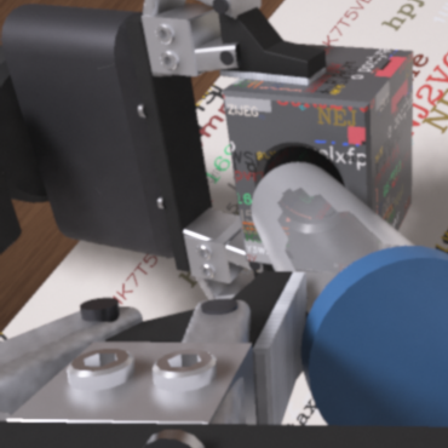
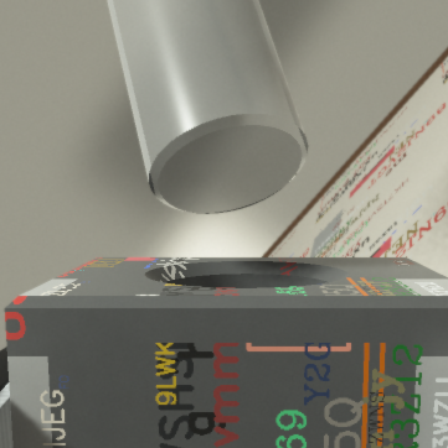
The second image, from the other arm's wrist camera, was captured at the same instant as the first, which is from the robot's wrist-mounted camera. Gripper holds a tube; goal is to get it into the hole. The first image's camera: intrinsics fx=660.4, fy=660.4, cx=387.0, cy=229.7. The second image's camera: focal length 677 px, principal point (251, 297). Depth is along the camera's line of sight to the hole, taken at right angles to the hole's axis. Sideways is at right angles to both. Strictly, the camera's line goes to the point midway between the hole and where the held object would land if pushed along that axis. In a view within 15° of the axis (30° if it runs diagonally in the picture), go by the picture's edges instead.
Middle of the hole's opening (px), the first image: (301, 189)
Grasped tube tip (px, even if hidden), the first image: (297, 206)
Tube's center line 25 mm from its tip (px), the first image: (314, 229)
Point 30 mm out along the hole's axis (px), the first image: (260, 239)
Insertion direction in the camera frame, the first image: [0.26, -0.49, 0.83]
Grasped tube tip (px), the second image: (231, 173)
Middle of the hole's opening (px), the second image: (246, 272)
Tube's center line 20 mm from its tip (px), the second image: (203, 75)
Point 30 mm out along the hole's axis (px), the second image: (246, 68)
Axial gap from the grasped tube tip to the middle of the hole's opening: 15.0 mm
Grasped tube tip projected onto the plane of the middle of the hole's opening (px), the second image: (231, 268)
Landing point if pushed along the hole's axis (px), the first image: (315, 183)
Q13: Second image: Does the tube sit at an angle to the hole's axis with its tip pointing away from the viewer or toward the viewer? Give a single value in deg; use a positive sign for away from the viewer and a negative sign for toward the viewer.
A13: -33
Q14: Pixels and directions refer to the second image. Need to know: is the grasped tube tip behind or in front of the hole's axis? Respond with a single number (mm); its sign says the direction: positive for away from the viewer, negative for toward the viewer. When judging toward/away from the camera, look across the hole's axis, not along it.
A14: +4.8
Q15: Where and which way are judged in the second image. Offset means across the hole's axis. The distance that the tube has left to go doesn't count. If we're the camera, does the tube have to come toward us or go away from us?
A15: toward us
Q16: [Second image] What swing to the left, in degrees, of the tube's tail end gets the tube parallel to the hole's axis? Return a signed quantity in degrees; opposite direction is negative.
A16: -14
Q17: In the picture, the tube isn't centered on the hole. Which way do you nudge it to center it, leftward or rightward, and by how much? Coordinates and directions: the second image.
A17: Rightward, 2.4 mm
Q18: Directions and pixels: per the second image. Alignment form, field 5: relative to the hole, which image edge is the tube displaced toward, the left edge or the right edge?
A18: Left edge
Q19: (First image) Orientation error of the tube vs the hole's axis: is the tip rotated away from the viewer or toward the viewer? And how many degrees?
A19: 32° away
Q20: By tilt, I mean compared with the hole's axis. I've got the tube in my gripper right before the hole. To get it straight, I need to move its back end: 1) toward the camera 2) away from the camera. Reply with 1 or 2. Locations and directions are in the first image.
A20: 2
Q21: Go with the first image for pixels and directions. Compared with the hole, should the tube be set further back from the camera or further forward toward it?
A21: Further back
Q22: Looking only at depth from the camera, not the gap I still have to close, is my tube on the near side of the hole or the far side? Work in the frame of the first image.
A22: It's on the near side.
